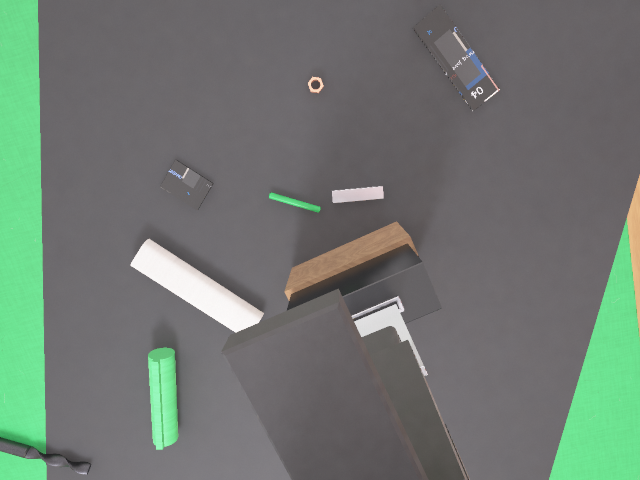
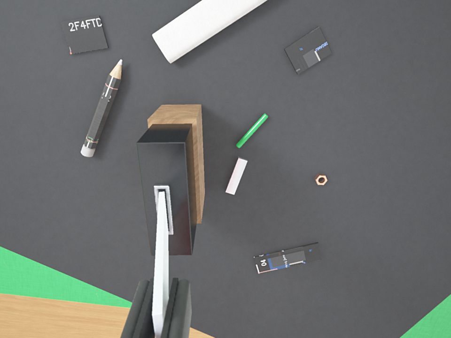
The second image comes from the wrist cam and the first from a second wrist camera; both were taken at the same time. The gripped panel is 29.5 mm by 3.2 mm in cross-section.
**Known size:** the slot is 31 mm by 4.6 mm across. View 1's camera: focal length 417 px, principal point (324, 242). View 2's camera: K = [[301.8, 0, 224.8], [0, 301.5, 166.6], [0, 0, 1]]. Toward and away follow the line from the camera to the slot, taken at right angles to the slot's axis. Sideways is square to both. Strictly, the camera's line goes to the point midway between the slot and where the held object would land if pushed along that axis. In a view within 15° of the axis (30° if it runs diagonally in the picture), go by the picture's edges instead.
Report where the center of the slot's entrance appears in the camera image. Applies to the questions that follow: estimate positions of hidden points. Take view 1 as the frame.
(371, 316)
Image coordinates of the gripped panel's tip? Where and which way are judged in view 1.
(371, 317)
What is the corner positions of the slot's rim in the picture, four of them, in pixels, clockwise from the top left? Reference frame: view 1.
(343, 324), (396, 301), (399, 309), (346, 331)
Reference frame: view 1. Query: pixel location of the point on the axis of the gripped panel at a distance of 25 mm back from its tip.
(373, 330)
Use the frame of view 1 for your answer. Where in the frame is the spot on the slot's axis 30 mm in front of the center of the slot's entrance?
(377, 342)
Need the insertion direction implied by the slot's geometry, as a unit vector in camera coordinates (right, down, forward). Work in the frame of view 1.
[0.01, -0.22, 0.98]
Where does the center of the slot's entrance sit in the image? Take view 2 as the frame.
(163, 211)
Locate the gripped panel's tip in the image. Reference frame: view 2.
(163, 212)
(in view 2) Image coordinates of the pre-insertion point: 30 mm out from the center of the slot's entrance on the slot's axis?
(153, 240)
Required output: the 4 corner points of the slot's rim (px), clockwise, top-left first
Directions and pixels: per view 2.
(157, 189), (165, 189), (169, 232), (162, 232)
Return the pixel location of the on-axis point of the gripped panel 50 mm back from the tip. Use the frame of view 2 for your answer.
(162, 267)
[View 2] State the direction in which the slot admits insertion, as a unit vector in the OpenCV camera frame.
[-0.01, -0.38, 0.92]
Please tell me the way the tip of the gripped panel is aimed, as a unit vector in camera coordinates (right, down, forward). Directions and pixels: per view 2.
[-0.17, -0.38, 0.91]
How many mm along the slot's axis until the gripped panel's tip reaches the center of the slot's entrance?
1 mm
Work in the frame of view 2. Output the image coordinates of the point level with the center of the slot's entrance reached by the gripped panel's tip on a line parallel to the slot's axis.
(164, 211)
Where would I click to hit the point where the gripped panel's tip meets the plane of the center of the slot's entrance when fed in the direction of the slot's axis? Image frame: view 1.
(371, 316)
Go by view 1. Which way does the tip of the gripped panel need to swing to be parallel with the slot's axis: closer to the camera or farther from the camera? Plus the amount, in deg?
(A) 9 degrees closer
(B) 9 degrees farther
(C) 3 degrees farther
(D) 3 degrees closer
A
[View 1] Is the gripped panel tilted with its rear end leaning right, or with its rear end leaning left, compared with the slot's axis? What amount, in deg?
Left, 1 degree
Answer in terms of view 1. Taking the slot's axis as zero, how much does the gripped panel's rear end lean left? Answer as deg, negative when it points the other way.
+1
